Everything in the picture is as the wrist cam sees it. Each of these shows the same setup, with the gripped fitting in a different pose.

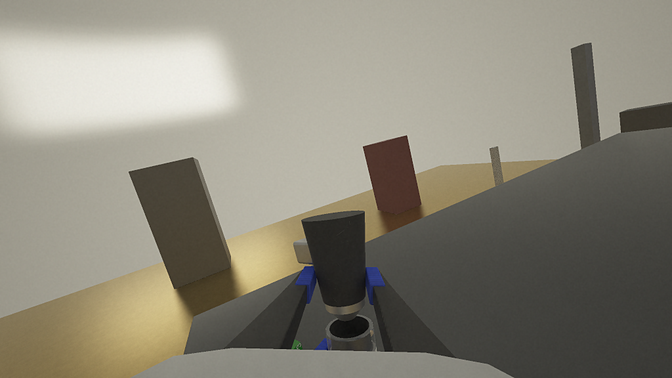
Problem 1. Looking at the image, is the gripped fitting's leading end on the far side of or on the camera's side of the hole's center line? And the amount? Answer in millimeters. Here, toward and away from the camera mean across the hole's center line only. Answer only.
3.4 mm to the camera's side
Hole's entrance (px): [349, 326]
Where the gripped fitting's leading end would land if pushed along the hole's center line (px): [348, 329]

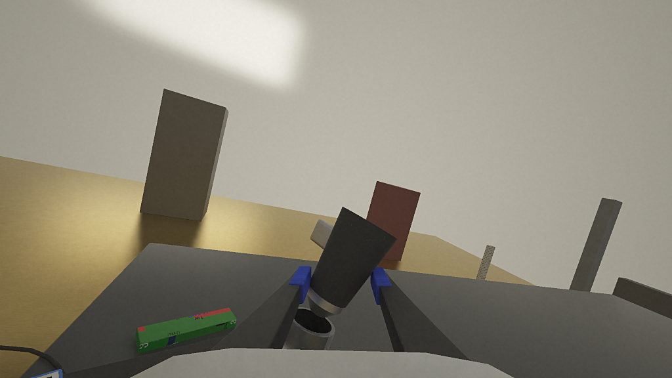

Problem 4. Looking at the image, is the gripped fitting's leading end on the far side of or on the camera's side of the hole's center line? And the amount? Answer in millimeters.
1.7 mm to the far side
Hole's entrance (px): [312, 320]
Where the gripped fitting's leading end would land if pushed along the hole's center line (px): [314, 319]

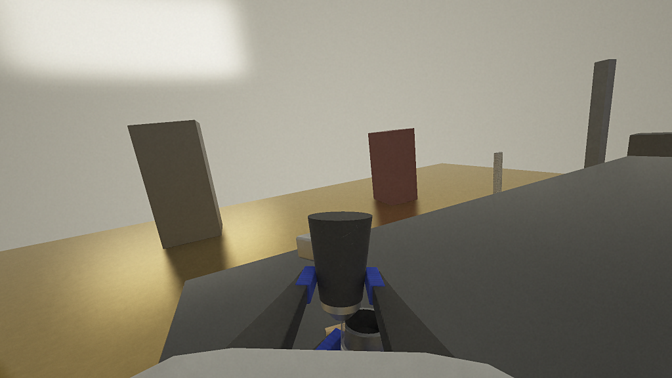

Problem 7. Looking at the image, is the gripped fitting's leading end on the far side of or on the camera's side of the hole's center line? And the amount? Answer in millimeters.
2.7 mm to the far side
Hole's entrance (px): [366, 320]
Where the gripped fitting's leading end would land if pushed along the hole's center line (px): [341, 316]

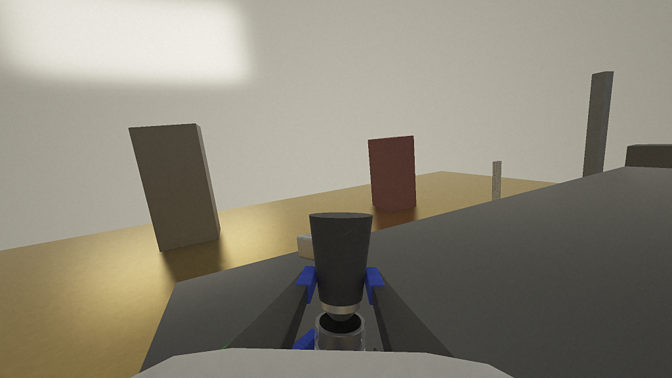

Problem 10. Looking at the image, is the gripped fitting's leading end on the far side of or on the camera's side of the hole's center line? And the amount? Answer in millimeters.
3.3 mm to the far side
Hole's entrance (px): [340, 320]
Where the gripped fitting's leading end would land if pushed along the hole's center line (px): [340, 317]

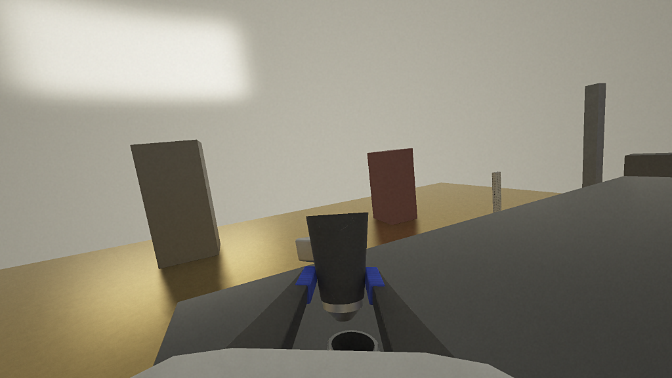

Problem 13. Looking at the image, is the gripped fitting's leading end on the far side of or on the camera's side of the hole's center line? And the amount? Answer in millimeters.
3.2 mm to the far side
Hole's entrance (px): [352, 343]
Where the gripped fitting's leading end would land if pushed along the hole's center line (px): [343, 339]

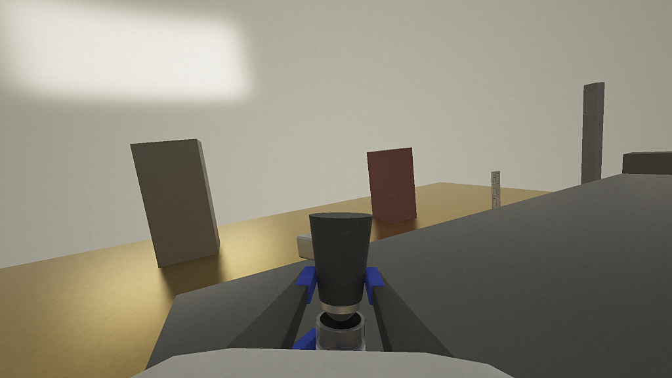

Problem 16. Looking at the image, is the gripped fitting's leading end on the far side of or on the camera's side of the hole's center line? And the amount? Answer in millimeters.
0.0 mm
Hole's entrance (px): [340, 318]
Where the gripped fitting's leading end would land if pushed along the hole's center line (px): [340, 318]

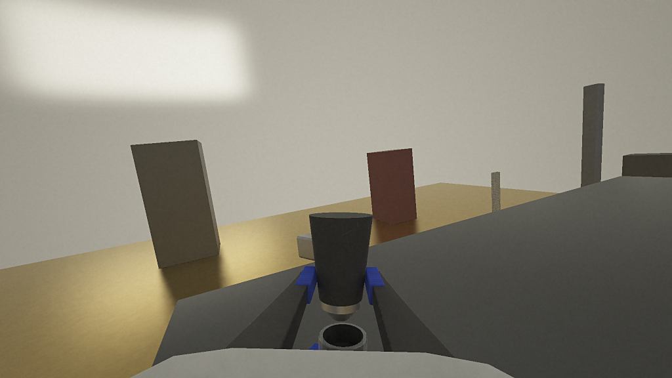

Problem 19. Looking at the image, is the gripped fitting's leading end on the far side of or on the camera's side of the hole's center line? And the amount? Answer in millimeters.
2.9 mm to the camera's side
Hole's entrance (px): [342, 334]
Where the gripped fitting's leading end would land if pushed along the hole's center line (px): [340, 337]

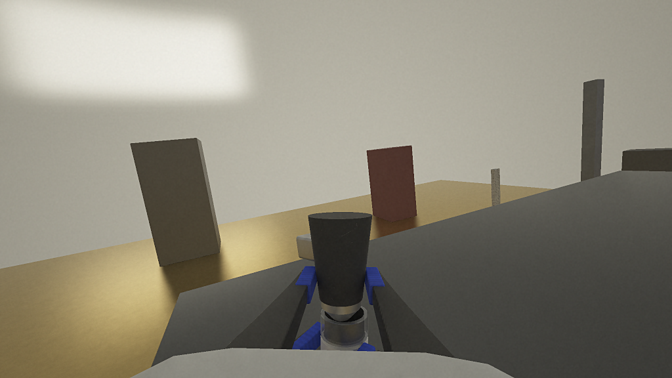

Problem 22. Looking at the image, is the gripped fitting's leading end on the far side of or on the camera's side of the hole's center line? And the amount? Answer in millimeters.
5.6 mm to the camera's side
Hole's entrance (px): [344, 311]
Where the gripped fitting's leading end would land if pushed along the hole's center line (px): [341, 316]
